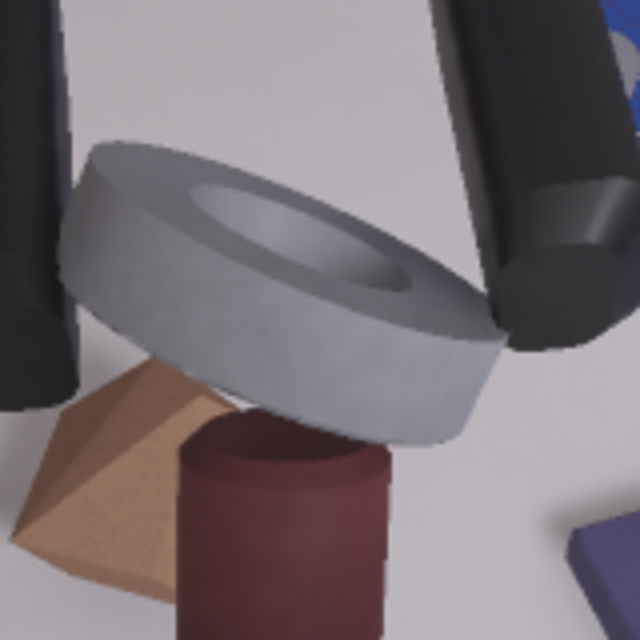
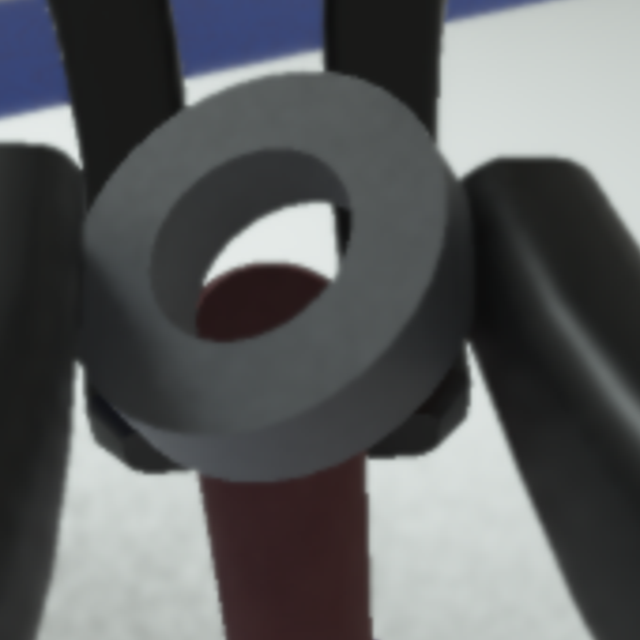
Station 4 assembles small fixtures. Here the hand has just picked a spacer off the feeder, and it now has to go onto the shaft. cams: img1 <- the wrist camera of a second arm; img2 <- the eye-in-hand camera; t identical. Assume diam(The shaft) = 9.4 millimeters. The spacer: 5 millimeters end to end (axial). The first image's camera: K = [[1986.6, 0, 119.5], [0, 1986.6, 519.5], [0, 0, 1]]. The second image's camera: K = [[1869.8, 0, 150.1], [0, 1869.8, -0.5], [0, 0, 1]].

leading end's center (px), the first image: (255, 340)
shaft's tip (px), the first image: (285, 433)
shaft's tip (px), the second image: (268, 329)
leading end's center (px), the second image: (292, 295)
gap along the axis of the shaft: 4.0 mm
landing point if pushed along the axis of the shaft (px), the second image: (296, 339)
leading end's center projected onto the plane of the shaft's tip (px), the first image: (253, 428)
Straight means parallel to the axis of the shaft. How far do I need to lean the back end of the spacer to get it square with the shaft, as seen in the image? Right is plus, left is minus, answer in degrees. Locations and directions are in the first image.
-22°
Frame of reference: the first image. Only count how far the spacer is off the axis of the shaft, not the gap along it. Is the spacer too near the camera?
No
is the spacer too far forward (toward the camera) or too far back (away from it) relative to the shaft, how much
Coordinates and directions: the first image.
too far back, 0.6 mm
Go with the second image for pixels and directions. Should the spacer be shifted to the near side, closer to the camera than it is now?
No
